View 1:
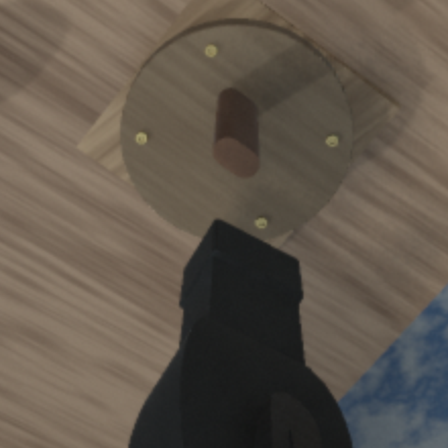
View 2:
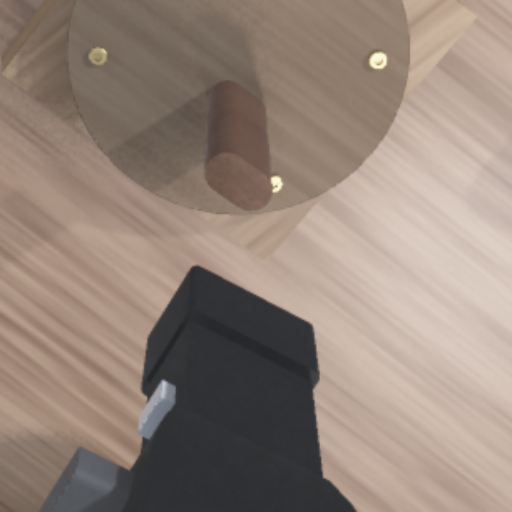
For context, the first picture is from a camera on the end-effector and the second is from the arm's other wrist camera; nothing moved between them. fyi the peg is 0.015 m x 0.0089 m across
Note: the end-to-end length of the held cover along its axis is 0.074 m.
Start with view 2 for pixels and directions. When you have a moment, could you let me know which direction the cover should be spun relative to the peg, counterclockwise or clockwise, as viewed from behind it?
Clockwise
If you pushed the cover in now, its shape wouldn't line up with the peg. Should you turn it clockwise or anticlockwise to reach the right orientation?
Turn it clockwise.
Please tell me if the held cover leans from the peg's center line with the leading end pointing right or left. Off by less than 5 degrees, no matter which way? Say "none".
none
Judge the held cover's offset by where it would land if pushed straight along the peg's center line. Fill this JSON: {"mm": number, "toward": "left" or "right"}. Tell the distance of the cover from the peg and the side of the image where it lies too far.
{"mm": 2, "toward": "left"}
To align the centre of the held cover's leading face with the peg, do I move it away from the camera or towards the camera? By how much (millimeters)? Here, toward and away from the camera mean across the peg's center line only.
0 mm
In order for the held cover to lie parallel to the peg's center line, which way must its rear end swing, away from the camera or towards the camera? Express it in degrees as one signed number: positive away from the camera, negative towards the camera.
0
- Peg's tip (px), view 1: (236, 158)
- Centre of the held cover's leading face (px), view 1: (241, 265)
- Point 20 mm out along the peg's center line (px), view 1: (235, 188)
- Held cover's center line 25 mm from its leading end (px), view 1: (241, 334)
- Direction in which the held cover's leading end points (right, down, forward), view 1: [-0.01, -0.26, 0.97]
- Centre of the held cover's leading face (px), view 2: (230, 333)
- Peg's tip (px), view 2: (238, 182)
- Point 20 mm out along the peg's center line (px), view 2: (239, 225)
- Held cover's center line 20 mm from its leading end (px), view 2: (230, 410)
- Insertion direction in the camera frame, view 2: [-0.01, -0.26, 0.97]
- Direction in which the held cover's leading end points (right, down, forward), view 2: [-0.01, -0.26, 0.97]
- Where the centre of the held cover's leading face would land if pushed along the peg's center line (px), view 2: (230, 180)
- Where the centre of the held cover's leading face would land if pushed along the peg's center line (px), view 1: (242, 159)
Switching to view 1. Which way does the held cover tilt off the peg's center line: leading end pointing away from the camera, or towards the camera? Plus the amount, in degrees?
0 degrees
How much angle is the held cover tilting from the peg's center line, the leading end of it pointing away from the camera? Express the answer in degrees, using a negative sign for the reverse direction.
0
